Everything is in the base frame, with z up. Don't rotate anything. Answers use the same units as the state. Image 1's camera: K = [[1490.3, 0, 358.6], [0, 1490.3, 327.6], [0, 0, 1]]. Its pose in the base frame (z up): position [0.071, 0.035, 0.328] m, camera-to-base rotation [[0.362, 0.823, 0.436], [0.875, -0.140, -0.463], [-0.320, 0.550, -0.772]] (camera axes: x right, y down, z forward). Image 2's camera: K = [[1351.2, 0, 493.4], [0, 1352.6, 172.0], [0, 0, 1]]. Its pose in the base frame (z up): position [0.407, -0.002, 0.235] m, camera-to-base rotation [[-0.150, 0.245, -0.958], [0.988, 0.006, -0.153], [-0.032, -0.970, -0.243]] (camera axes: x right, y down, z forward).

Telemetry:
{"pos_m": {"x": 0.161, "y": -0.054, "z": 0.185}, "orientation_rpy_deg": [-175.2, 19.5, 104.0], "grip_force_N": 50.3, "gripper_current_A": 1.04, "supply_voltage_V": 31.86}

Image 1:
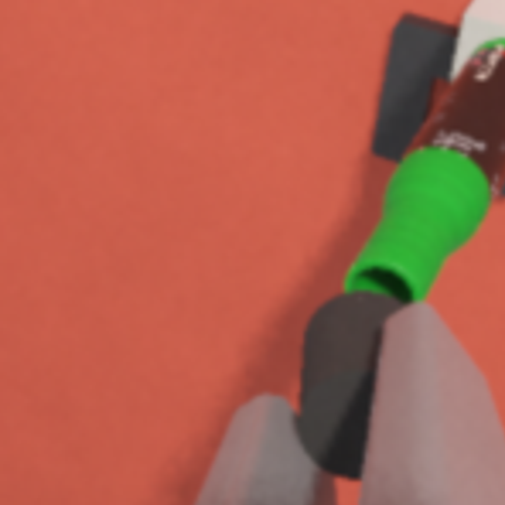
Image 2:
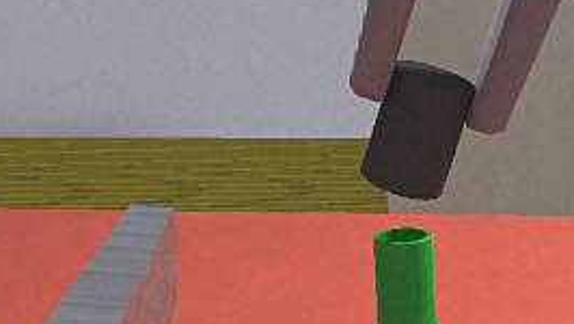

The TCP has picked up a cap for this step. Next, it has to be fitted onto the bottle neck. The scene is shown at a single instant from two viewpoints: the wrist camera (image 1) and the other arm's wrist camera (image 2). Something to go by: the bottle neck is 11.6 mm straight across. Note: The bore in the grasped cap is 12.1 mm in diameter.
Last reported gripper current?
1.04 A
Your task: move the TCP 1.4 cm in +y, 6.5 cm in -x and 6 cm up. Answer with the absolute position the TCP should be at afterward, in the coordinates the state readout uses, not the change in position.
{"x": 0.096, "y": -0.040, "z": 0.245}
